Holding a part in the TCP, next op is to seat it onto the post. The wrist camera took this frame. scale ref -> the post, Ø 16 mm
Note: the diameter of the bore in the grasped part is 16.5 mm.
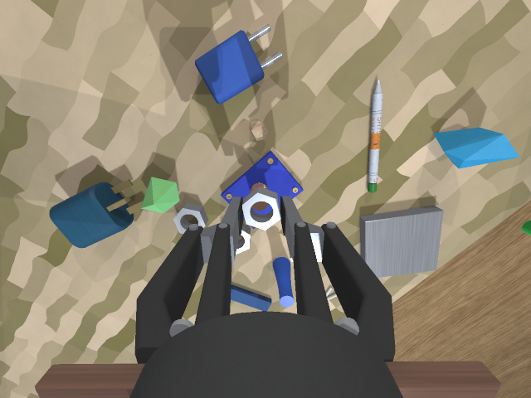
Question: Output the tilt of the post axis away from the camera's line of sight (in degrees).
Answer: 20.8 degrees

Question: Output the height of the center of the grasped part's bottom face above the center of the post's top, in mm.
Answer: 4.2 mm

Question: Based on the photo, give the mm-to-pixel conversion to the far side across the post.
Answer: 1.2

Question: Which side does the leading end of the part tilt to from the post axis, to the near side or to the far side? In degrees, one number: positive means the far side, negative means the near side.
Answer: -1.1

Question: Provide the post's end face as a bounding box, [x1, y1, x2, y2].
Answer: [249, 192, 268, 210]

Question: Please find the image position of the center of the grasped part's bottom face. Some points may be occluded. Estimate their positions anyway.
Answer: x=262, y=204

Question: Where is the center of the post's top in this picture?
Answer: x=259, y=201

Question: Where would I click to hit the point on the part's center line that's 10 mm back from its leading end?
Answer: x=261, y=210

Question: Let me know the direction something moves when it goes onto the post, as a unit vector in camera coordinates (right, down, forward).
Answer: [0.01, -0.35, 0.94]

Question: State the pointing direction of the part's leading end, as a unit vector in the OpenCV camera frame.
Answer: [0.05, -0.37, 0.93]

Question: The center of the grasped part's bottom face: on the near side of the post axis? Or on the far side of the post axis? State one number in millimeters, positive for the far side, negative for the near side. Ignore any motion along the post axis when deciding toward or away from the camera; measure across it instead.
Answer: +0.8

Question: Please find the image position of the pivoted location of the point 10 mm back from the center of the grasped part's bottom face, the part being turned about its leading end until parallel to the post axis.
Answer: x=262, y=209

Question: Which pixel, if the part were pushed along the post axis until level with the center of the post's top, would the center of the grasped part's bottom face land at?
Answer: x=262, y=202
